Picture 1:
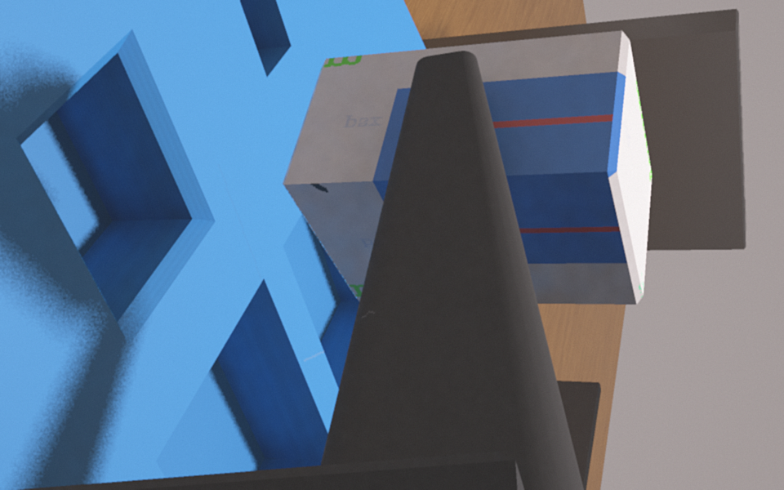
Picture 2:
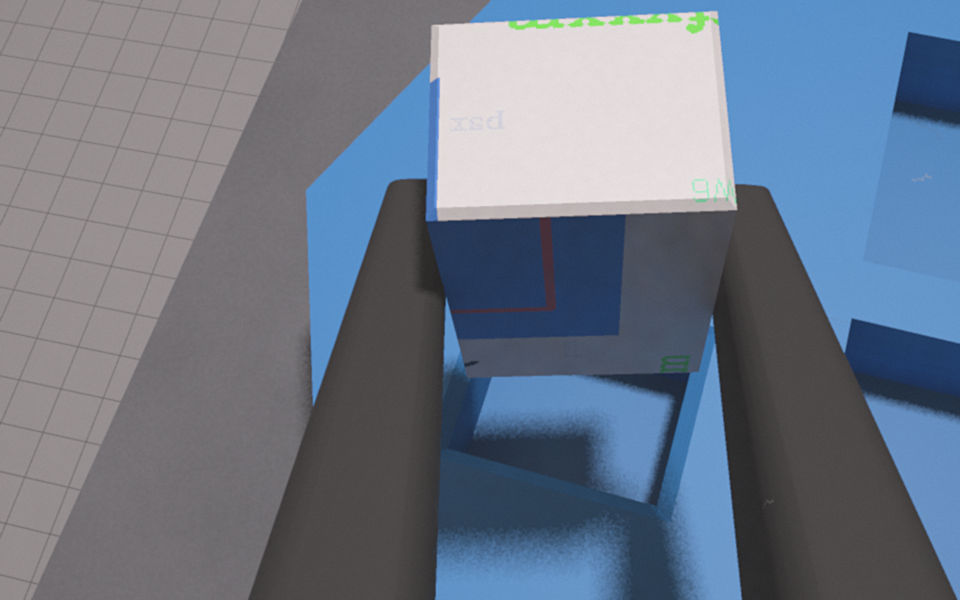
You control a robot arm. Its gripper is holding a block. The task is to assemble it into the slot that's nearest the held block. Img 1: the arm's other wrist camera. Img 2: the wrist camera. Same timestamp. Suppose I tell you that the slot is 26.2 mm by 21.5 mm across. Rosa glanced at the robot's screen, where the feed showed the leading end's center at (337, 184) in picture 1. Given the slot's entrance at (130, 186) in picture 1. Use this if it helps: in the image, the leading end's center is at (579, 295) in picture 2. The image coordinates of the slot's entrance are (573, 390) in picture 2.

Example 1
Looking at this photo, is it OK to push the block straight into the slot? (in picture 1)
No. Turn the block 17 degrees clockwise, as seen from its back end. Then slide it straight in.
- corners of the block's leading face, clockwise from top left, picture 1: (321, 67), (381, 185), (353, 293), (282, 183)
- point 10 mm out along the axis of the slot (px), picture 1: (199, 183)
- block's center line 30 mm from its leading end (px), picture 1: (603, 174)
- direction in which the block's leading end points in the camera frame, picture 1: [-0.93, 0.01, 0.37]
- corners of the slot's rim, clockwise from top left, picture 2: (496, 288), (698, 338), (657, 501), (445, 443)
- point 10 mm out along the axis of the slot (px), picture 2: (572, 360)
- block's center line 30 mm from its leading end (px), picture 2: (576, 131)
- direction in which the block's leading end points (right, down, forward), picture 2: [0.08, 0.42, 0.90]
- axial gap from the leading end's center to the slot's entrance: 28 mm
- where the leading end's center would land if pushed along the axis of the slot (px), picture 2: (581, 392)
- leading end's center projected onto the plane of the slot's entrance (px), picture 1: (133, 192)
